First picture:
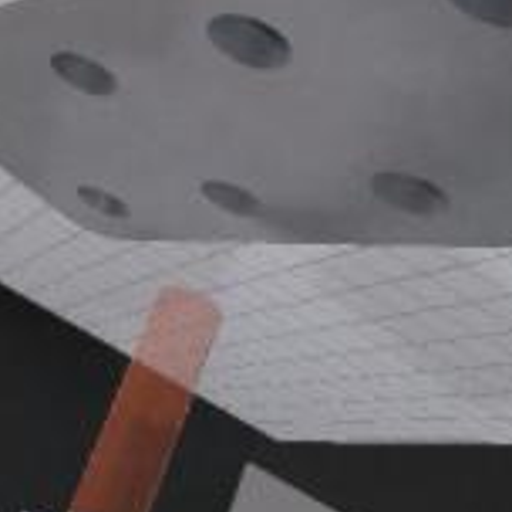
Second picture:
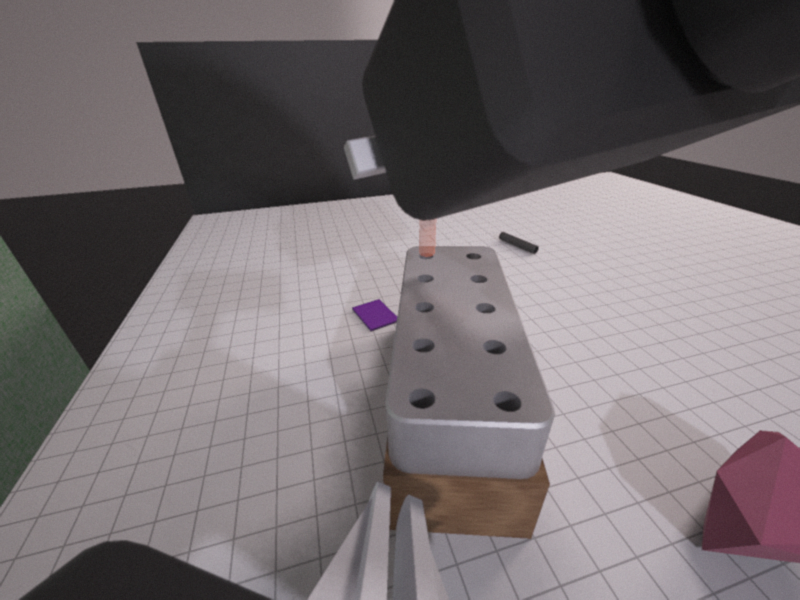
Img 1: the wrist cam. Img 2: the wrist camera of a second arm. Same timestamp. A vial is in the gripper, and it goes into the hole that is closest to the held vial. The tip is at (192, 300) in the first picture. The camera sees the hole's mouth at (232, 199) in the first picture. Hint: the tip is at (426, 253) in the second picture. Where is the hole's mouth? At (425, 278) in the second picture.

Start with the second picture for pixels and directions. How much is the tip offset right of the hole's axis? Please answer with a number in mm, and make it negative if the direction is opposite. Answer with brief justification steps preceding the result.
Tip at (426, 253), hole at (425, 278)
Gap along the axis ≈ 17.2 mm
Pushed straight in, it lands at (426, 279)
Its miss has a component of 1.2 px right
Scale that way ≈ 1.63 px/mm
Offset = 1.2 / 1.63 = 0.7 mm
Answer: 0.7

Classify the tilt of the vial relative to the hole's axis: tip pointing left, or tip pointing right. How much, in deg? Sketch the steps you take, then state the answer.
Tip at (426, 253)
10 mm back along its center line: (427, 237)
If it were straight, that would be at (427, 237)
The difference has a component of 0.2 px right
At about 1.75 px/mm, that's 0.2 / 1.75 = 0.1 mm
Its tail end leans asin(0.1 / 10) = 1° that way, so its tip points left
Answer: Left, 1 degree

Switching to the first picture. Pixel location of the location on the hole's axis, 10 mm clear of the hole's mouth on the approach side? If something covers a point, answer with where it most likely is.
(209, 258)

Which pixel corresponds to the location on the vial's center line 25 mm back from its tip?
(123, 473)

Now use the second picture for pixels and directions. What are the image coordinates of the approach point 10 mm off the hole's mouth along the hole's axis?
(425, 263)

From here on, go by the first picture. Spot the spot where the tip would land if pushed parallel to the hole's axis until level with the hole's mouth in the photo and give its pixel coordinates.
(234, 196)
